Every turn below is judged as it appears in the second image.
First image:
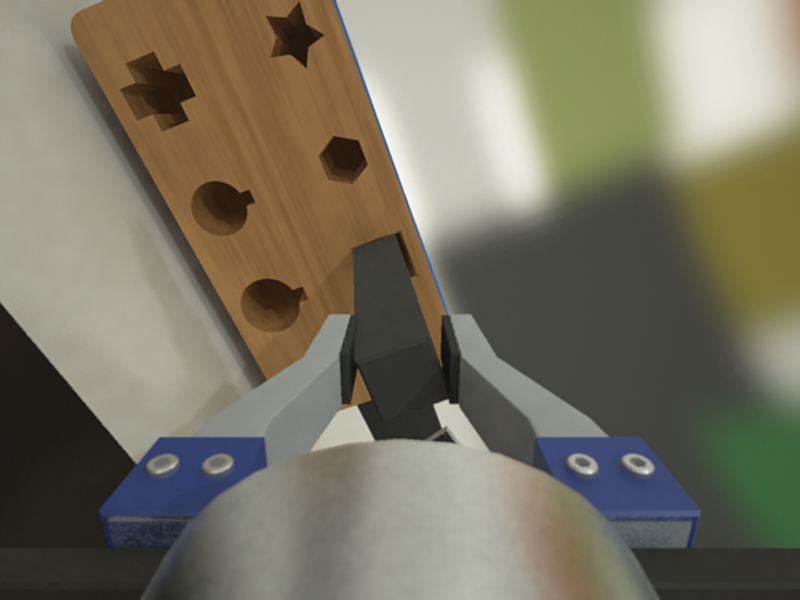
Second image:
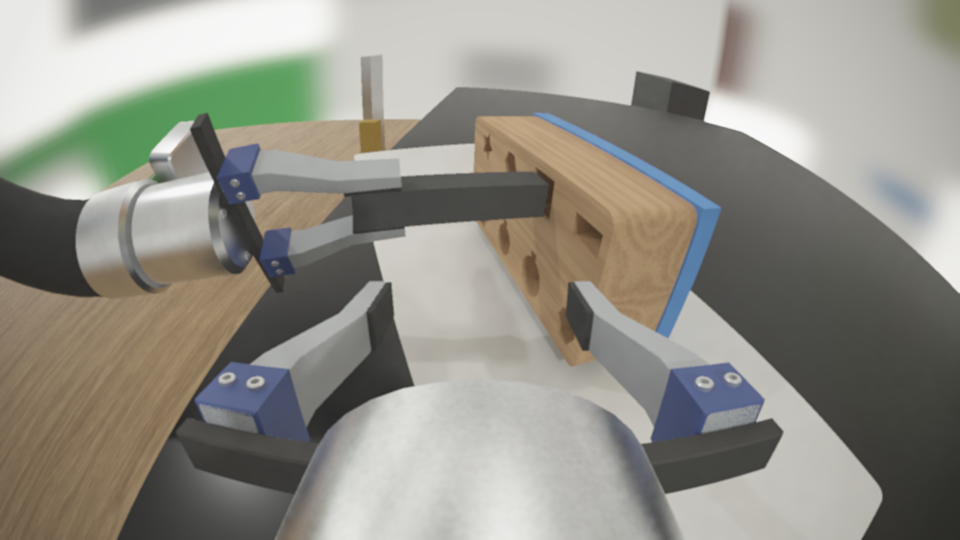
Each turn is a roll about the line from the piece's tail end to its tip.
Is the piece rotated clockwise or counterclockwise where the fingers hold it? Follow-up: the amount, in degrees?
Counterclockwise, 19 deg

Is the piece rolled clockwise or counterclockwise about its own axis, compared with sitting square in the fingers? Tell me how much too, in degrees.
Counterclockwise, 19 deg

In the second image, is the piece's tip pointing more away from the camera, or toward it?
Away
